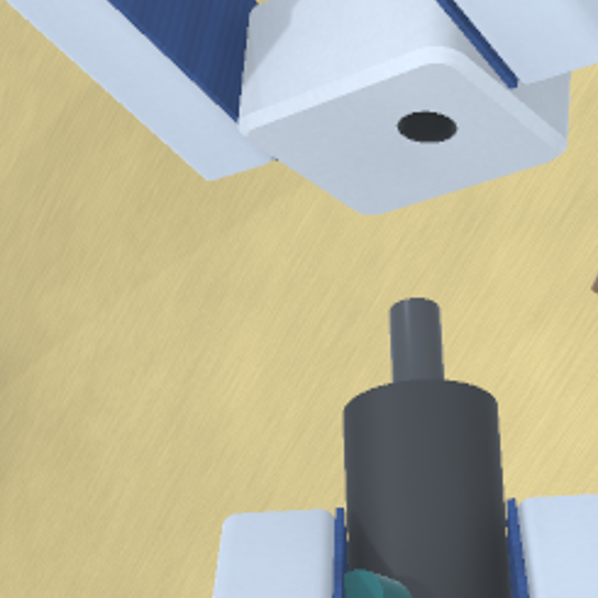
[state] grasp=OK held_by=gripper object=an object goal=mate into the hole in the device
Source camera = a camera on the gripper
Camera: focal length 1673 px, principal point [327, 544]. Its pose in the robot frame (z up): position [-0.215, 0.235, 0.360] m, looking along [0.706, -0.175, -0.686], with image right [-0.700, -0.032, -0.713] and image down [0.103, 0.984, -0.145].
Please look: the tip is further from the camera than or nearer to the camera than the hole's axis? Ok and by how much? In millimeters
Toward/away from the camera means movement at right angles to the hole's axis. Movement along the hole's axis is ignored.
further, 1.9 mm
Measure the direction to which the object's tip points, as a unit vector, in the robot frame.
[0.15, -0.99, -0.06]
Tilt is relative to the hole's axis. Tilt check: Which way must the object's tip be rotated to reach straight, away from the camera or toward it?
The tip must be rotated 2° toward the camera.
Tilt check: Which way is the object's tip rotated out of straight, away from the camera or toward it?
The tip is rotated 2° away from the camera.
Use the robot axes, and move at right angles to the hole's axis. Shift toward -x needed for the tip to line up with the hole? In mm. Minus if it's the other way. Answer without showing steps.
1.3
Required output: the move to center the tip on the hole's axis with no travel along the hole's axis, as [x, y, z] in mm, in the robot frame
[-1.3, -0.2, 1.4]
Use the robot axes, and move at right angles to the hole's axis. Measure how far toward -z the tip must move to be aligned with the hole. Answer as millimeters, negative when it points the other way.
-1.4
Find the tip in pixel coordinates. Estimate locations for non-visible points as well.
[414, 309]
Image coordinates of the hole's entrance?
[427, 127]
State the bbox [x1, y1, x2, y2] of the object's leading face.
[388, 297, 440, 320]
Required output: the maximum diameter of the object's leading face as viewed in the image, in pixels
52 px
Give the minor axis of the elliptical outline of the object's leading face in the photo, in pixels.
23 px
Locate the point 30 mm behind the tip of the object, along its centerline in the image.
[428, 563]
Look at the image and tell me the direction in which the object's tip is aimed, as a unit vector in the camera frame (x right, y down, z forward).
[-0.03, -0.95, 0.32]
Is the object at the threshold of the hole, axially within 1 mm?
no
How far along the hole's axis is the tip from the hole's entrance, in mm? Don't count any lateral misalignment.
21.8 mm
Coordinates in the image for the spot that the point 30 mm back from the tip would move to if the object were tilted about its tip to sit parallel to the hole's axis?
[395, 566]
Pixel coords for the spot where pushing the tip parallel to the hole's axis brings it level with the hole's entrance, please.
[426, 136]
